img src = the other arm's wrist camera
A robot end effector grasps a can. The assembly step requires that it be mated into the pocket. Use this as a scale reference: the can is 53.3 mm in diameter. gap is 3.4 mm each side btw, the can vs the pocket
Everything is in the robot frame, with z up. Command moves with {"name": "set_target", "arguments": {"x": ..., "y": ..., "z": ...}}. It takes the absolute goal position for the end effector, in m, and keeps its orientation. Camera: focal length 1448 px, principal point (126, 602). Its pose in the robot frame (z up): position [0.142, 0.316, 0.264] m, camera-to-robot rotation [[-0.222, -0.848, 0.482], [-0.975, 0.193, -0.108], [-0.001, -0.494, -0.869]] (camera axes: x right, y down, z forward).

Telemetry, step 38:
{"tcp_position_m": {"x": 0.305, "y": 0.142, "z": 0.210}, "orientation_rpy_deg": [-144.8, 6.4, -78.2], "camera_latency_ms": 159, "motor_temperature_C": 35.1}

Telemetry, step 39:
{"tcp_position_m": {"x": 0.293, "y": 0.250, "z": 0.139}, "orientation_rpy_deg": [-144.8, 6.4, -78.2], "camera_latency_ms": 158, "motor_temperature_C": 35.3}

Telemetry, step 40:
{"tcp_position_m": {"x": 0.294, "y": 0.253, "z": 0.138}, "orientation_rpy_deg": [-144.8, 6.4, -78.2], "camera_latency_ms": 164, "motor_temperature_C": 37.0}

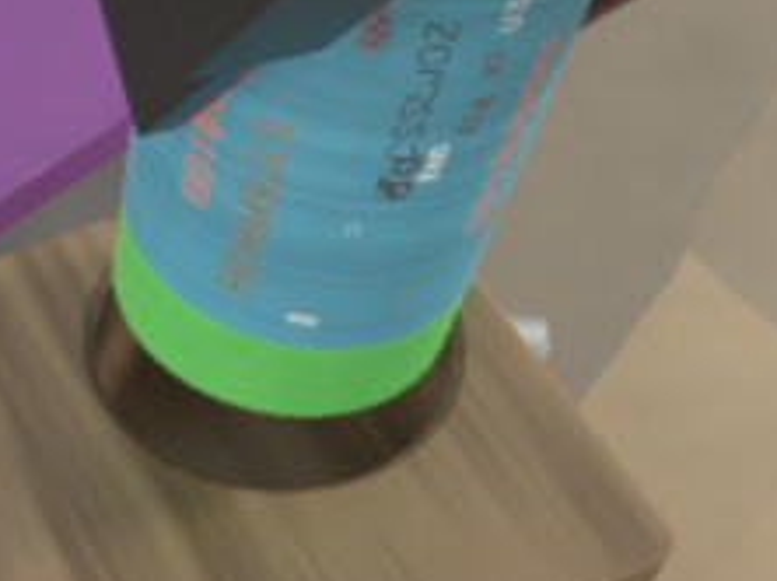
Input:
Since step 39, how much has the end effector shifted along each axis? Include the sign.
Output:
{"x": 0.001, "y": 0.003, "z": -0.001}

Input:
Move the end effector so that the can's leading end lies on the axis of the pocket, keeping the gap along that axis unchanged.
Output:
{"name": "set_target", "arguments": {"x": 0.296, "y": 0.252, "z": 0.138}}
